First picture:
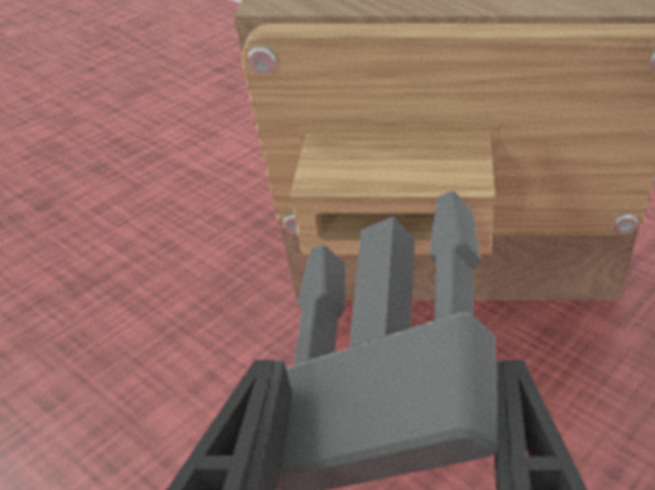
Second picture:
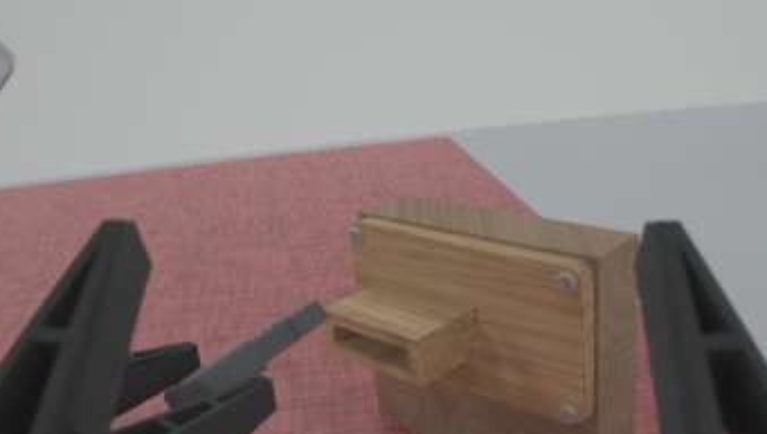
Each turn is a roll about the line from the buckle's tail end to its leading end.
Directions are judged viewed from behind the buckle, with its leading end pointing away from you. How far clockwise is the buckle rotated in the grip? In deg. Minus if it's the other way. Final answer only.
-31
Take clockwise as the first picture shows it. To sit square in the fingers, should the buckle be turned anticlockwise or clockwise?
Clockwise
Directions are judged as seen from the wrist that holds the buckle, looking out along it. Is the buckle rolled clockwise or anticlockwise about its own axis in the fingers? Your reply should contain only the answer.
Anticlockwise
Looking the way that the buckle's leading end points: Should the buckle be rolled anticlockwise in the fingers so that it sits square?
No
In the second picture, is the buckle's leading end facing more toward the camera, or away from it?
Away
